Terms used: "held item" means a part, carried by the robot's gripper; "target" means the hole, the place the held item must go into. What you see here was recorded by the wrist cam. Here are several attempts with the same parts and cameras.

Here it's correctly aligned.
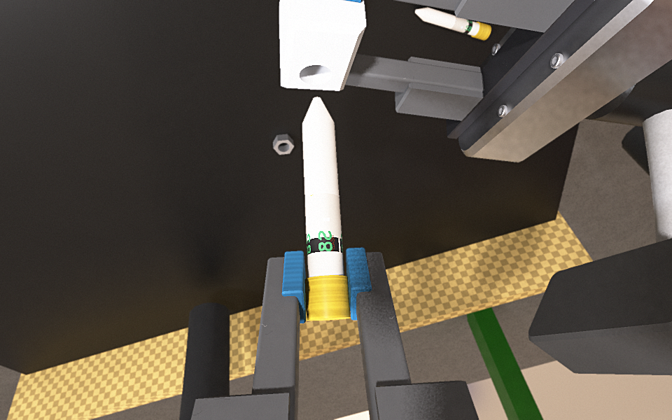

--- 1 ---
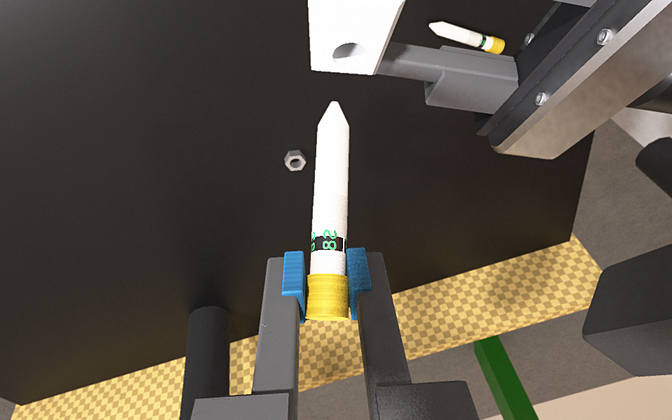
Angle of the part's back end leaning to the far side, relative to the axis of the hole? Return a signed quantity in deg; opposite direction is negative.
+1
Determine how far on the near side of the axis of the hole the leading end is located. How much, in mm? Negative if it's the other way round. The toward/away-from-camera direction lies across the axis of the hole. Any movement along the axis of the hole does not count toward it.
-11.7
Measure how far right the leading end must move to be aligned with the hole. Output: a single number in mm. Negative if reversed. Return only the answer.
+6.8
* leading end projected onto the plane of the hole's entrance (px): (332, 78)

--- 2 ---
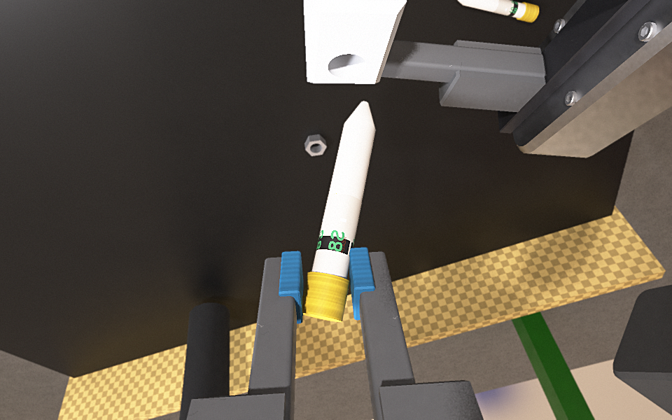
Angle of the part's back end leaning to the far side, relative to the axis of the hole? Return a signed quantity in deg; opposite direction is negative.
-3
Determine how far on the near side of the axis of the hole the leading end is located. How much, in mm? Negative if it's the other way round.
-22.2
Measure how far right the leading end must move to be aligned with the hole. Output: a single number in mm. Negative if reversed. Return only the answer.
-4.9
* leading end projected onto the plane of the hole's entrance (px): (364, 102)

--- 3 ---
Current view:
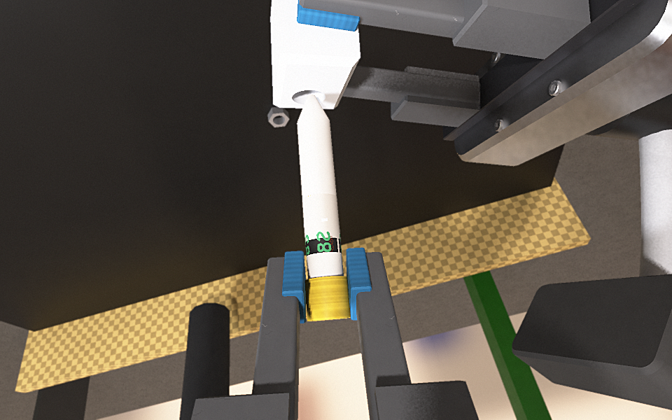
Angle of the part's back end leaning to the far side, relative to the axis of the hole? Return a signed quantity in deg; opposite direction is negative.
-5
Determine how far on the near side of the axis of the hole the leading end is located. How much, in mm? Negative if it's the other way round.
+1.4
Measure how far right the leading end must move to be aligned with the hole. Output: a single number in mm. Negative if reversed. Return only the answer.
-1.0
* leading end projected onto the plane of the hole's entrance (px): (311, 95)

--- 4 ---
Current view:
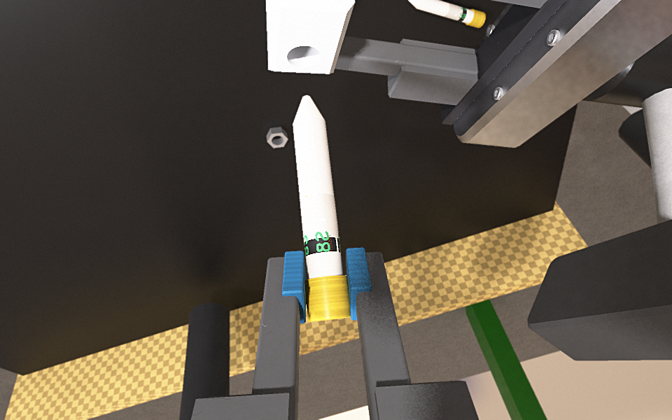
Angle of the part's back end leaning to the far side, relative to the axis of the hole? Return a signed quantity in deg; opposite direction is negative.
+1
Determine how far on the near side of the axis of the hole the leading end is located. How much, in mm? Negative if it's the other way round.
-5.0
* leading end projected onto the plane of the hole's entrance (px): (304, 65)

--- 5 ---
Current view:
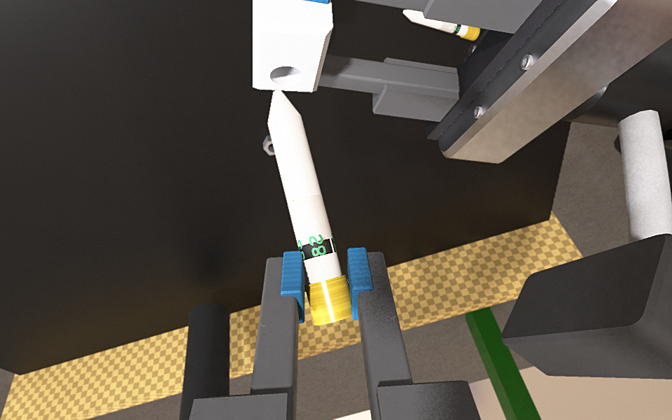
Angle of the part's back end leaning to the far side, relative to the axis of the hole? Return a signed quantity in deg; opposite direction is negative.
+8
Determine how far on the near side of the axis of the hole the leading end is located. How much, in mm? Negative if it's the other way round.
+9.0
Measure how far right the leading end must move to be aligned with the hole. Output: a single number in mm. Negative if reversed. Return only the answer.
+3.3
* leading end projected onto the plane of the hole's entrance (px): (276, 60)

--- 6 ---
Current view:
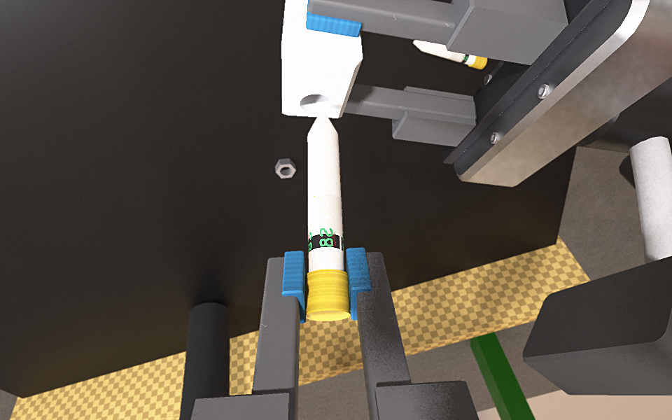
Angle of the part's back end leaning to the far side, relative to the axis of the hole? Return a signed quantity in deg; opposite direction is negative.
-7
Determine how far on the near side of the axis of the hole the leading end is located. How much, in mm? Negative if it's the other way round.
-0.1
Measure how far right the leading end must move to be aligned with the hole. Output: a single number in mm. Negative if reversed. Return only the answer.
-2.5
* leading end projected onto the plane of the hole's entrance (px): (321, 103)

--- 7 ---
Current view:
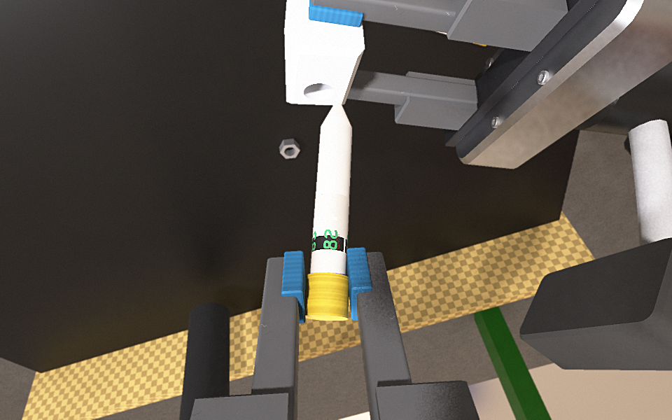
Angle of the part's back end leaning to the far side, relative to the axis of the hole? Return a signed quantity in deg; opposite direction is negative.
-4
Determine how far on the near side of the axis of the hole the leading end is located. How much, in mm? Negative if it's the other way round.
+8.0
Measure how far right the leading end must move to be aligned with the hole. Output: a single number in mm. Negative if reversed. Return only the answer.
-7.0
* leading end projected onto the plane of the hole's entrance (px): (336, 79)
